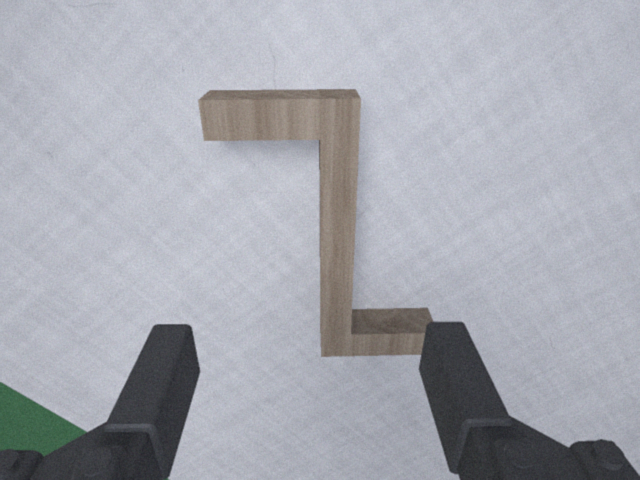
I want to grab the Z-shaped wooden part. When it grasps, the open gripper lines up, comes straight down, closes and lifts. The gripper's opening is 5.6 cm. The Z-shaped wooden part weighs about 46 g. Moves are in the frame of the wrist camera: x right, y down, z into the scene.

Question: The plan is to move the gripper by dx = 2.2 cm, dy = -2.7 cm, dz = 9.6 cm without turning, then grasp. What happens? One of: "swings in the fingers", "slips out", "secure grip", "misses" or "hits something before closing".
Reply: secure grip

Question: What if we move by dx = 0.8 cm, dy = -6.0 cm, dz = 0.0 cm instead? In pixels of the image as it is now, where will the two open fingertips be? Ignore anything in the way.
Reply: (227, 106) and (451, 107)

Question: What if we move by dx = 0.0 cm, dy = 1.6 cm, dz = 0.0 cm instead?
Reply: (196, 414) and (421, 410)
